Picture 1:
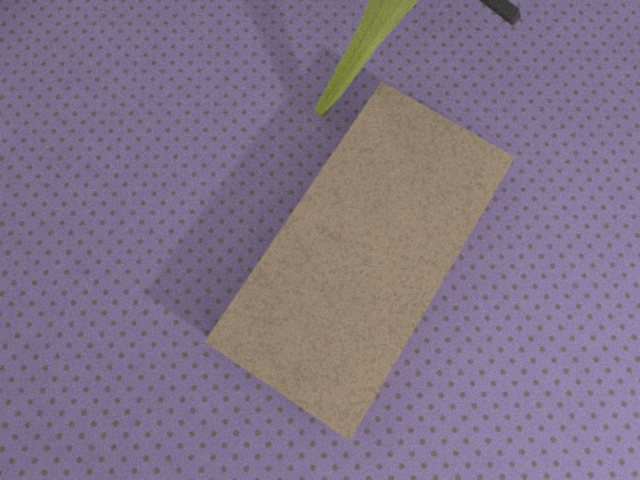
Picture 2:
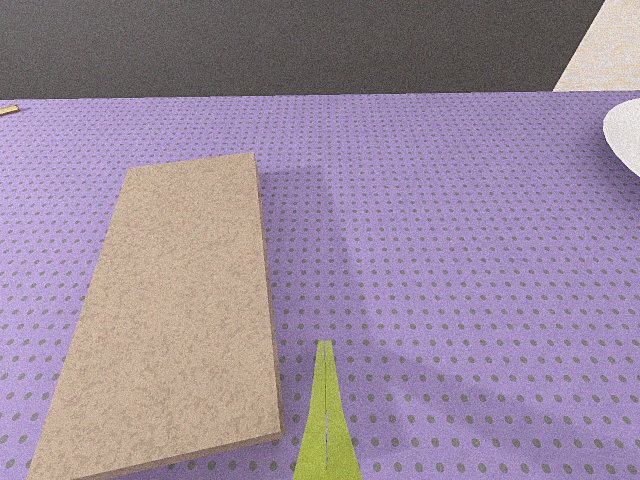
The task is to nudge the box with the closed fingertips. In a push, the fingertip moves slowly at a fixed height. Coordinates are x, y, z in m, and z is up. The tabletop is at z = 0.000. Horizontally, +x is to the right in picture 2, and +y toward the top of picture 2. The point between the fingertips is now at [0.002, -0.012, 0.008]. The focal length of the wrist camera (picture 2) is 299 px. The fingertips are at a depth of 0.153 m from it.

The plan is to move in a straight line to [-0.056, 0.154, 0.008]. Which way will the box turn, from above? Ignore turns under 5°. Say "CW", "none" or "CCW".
none

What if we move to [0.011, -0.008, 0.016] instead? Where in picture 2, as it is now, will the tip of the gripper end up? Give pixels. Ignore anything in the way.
[342, 332]

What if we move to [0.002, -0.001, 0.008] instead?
[324, 326]
